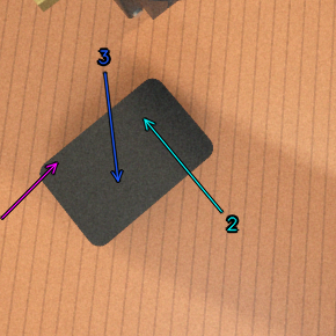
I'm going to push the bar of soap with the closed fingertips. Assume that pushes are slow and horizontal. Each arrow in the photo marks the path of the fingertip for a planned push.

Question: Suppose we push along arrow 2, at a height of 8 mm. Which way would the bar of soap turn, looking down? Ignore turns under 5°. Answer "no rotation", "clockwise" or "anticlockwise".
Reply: anticlockwise
